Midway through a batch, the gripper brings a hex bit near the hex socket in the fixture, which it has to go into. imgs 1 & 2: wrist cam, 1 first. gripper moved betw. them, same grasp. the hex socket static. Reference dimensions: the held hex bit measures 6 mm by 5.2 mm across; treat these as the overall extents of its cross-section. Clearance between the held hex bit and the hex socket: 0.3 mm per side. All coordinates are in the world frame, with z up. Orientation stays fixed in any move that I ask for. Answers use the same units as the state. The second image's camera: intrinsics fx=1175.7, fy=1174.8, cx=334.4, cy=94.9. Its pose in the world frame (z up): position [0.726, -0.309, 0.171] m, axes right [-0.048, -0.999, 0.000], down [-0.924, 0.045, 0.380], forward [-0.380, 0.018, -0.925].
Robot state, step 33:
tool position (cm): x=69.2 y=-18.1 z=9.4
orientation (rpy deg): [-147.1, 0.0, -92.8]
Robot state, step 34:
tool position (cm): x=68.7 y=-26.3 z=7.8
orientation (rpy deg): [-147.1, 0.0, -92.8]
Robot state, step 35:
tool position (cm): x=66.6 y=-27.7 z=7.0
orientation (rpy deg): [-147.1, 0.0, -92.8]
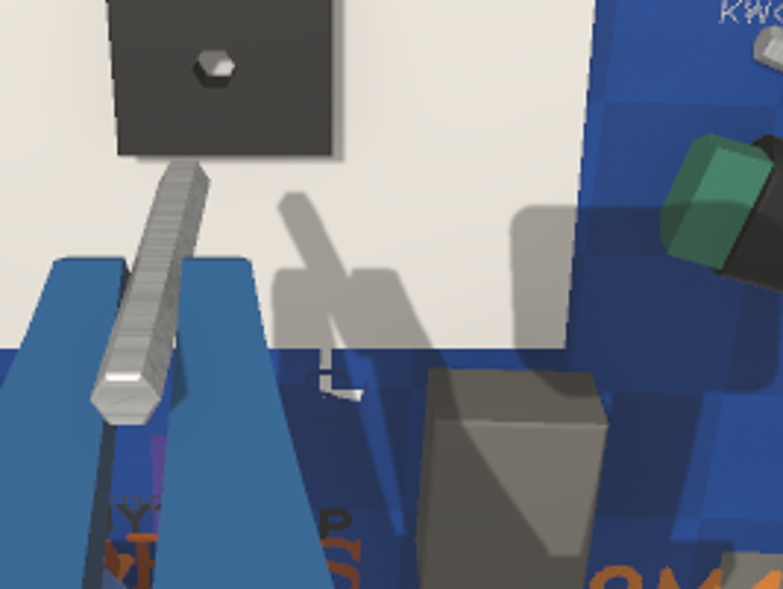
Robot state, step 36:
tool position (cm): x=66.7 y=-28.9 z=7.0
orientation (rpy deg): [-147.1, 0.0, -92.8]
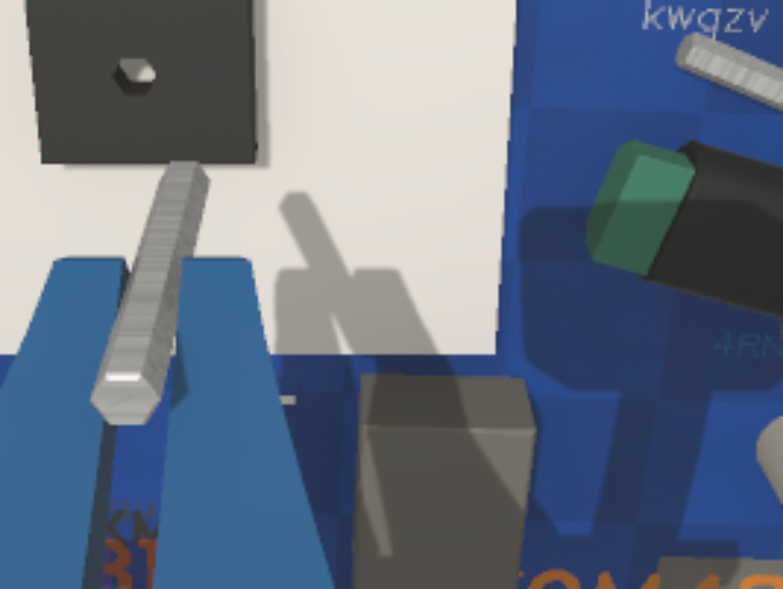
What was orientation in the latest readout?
[-147.1, 0.0, -92.8]
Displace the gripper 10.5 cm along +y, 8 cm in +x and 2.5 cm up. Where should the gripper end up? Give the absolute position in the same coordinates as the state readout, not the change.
x=74.7 y=-18.4 z=9.5
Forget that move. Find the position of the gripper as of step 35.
x=66.6 y=-27.7 z=7.0
